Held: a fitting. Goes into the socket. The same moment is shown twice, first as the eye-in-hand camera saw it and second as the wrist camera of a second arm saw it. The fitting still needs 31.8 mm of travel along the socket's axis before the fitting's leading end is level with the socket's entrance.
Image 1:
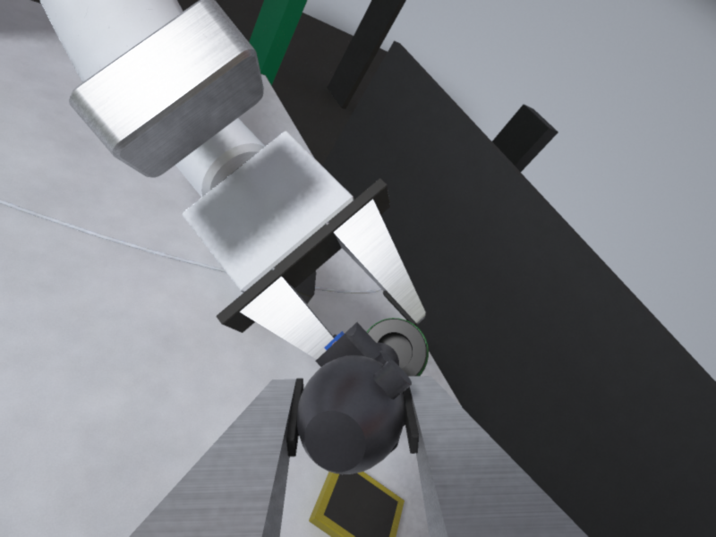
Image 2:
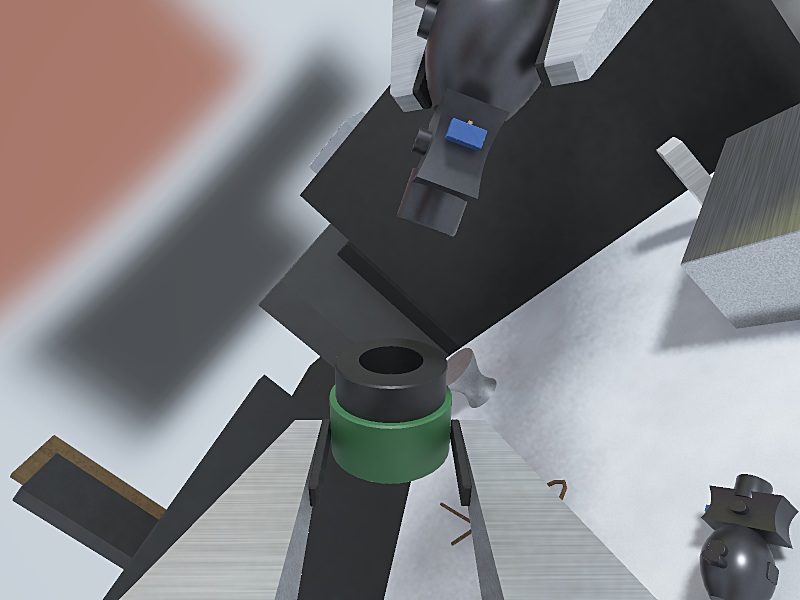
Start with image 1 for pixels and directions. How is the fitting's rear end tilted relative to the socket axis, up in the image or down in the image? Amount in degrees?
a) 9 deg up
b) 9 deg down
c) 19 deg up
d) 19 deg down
d
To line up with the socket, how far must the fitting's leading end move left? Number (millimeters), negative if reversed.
-5.0
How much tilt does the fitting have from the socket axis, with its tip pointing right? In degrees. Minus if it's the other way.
8
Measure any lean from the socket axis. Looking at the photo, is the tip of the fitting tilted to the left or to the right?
To the right.
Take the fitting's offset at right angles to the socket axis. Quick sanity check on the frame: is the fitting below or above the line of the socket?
Below
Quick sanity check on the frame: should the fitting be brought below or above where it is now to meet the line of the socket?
Above
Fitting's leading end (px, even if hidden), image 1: (379, 361)
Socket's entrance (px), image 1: (394, 350)
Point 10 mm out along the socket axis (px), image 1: (394, 349)
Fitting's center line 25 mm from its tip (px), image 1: (364, 388)
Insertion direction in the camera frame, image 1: [0.09, 0.25, 0.96]
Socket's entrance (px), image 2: (391, 359)
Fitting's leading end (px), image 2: (425, 226)
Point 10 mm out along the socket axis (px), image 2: (391, 320)
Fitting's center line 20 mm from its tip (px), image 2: (456, 137)
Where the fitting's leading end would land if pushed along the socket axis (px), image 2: (421, 357)
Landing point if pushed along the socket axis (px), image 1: (382, 364)
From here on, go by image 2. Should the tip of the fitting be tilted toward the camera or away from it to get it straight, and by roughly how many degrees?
Away from the camera, 10°
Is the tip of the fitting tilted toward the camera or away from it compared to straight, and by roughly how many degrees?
Toward the camera, 10°
